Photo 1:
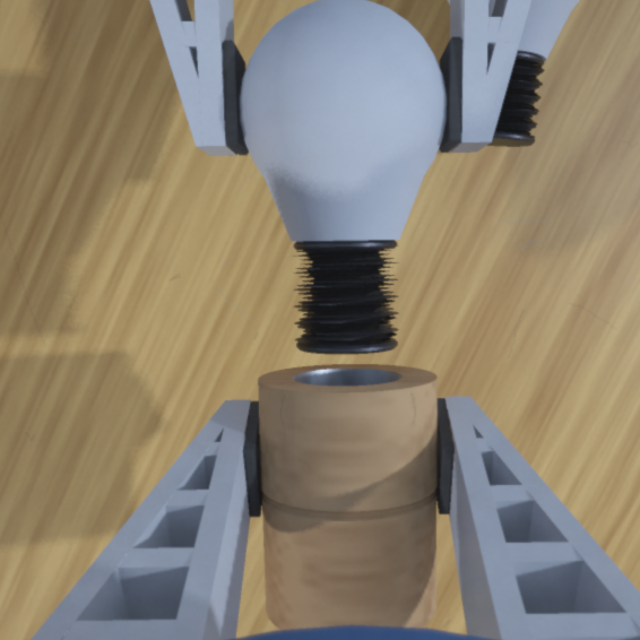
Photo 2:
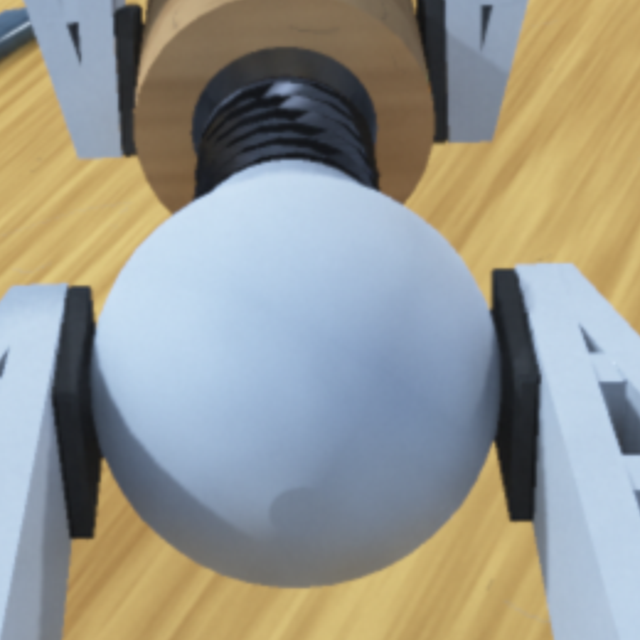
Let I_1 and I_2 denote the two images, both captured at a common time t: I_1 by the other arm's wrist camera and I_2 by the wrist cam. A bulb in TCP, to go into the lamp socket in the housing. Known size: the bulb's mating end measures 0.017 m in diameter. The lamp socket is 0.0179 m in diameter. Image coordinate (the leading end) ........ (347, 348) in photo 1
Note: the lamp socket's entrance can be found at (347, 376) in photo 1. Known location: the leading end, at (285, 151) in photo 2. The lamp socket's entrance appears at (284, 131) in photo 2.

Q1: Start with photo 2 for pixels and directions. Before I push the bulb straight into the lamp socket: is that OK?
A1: Yes. It's lined up and straight, so slide it straight in.
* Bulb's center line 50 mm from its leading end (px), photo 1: (341, 16)
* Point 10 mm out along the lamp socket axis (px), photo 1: (346, 315)
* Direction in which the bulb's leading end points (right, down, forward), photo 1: [0.02, 0.98, 0.18]
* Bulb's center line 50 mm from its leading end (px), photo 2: (300, 494)
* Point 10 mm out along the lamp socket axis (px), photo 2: (286, 182)
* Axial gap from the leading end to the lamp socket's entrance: 4.7 mm
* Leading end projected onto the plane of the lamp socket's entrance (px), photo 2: (284, 127)
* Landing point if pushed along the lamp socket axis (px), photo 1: (347, 377)
